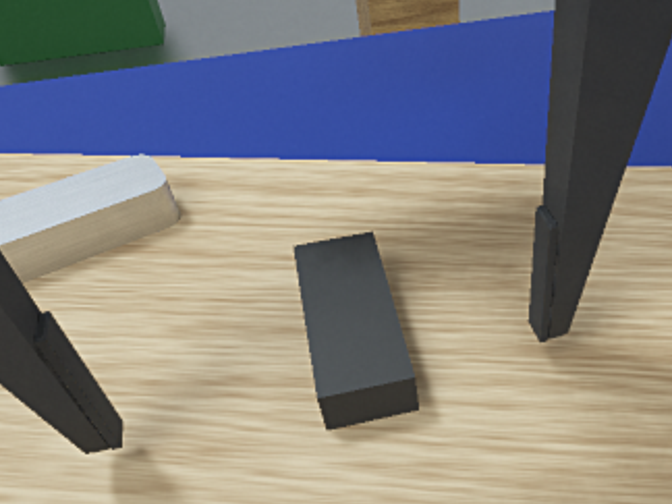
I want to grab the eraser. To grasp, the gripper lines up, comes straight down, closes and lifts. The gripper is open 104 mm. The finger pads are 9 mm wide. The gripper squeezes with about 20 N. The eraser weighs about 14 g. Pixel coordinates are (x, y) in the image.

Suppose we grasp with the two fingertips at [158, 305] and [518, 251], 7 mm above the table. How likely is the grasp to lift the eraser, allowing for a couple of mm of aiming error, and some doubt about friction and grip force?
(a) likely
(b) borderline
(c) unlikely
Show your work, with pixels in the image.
Way in: clear.
The fingers overlap it by 6 mm from their tips.
Width at the pads: 23 mm
Once gripped, the pads press on it head-on.
Weight: about 14 g
Center of mass: [351, 322], 18 mm horizontally from the middle of where it's gripped
The pads can hold that.
Answer: a
